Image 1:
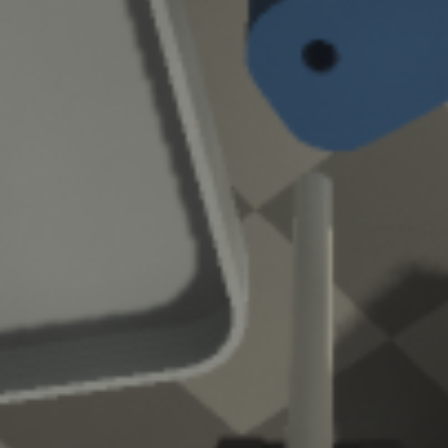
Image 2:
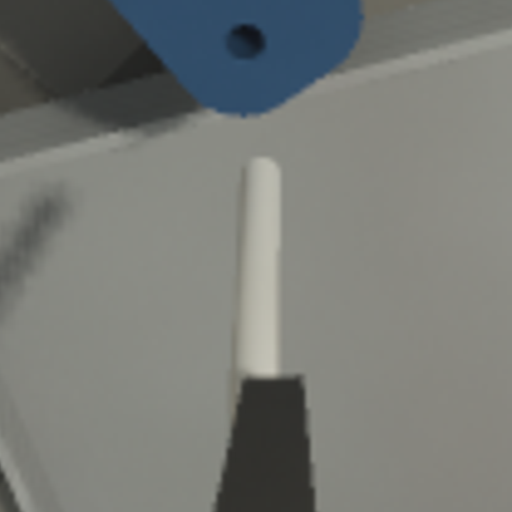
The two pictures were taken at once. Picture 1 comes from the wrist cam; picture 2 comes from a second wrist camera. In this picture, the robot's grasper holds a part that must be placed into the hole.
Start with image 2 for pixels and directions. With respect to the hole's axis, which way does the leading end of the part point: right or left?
right
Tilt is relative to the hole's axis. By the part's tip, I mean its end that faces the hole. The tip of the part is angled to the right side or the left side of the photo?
It is angled to the right side.
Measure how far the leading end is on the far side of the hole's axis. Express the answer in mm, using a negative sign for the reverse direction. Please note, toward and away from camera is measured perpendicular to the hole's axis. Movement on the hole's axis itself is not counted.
+1
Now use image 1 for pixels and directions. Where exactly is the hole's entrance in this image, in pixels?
(319, 57)
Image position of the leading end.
(313, 187)
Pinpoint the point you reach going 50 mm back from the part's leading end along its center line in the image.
(310, 436)
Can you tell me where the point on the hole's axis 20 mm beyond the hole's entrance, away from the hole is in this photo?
(319, 130)
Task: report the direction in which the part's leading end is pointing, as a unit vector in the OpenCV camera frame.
[0.01, -0.62, 0.78]
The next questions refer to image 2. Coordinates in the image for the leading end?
(260, 175)
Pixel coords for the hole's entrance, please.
(245, 44)
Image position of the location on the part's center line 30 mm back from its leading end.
(255, 326)
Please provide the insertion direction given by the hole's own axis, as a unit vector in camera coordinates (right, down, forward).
[-0.06, -0.61, 0.79]
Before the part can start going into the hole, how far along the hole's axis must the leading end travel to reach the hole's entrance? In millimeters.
33 mm
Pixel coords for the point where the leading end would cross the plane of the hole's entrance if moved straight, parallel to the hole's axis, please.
(248, 49)
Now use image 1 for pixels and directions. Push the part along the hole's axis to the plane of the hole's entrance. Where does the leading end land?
(313, 59)
